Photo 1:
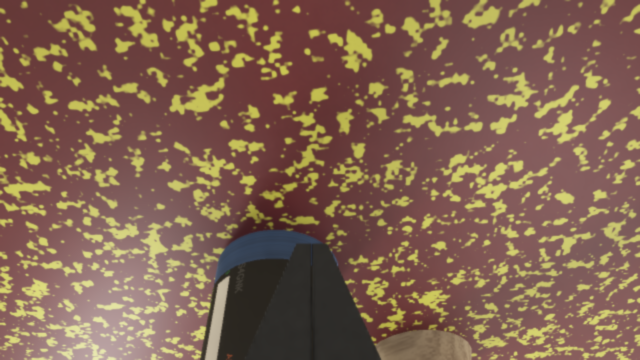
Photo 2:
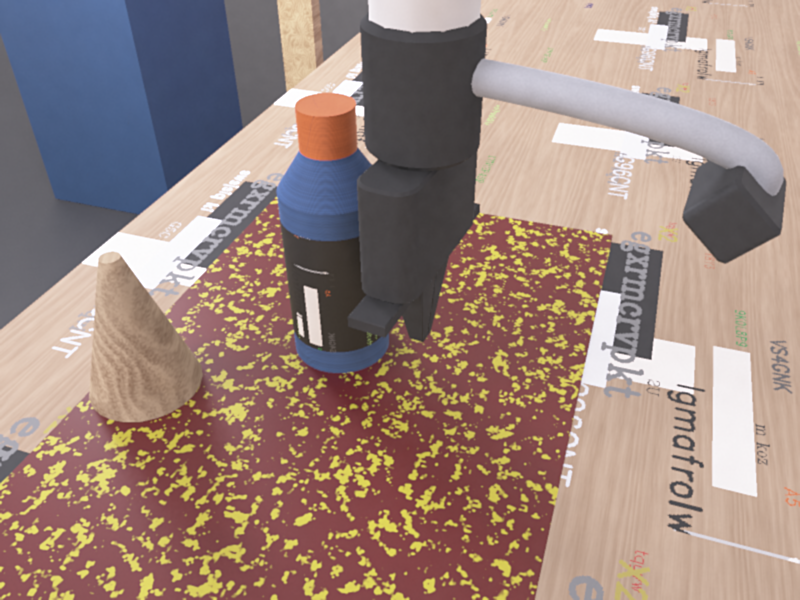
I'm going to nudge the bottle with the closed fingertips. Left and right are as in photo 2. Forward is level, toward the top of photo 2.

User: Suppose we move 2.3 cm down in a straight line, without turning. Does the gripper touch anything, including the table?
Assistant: No
